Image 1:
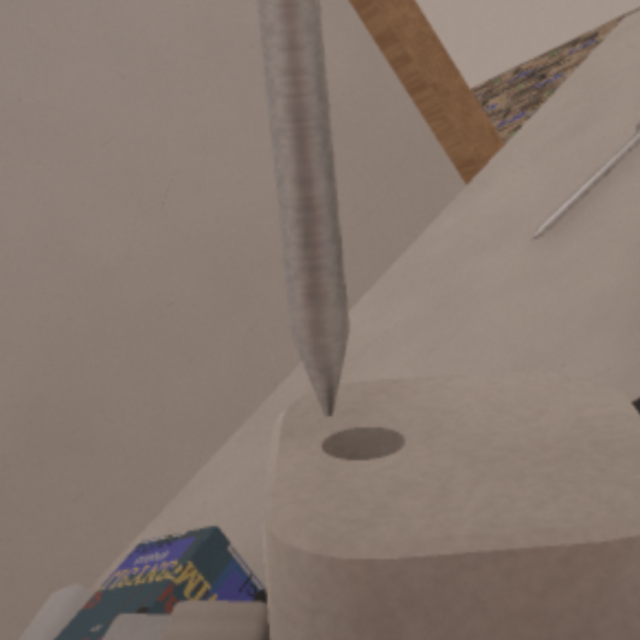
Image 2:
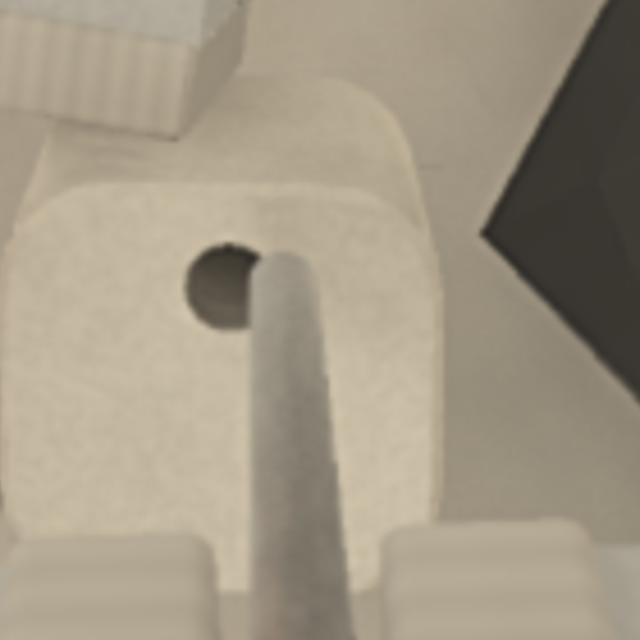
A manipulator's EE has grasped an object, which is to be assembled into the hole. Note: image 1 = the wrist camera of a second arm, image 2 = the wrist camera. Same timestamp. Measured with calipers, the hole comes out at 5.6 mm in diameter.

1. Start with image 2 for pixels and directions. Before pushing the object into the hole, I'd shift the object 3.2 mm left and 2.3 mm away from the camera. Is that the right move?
No. Swing the object's tail end 2° away from the camera, pivoting on its tip. Then make that move, and push it straight in.

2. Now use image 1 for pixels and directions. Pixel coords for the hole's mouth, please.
(363, 443)

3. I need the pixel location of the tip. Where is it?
(328, 415)

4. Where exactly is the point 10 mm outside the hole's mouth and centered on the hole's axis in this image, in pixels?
(356, 299)

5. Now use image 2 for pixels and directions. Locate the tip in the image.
(282, 256)

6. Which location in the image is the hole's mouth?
(229, 287)

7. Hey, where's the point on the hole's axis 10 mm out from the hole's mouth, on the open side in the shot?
(227, 346)

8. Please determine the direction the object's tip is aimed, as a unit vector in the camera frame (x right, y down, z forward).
[0.05, -0.07, 1.00]

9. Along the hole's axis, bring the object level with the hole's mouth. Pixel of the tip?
(281, 251)

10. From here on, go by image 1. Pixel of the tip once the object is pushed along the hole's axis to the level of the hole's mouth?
(329, 427)

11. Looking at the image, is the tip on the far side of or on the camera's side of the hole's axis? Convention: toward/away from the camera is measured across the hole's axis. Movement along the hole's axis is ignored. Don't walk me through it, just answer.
Far side

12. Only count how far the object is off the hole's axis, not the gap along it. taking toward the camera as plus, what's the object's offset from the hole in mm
-3.2 mm

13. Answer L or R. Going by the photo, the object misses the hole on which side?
L

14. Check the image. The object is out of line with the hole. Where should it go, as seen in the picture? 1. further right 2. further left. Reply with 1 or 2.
1
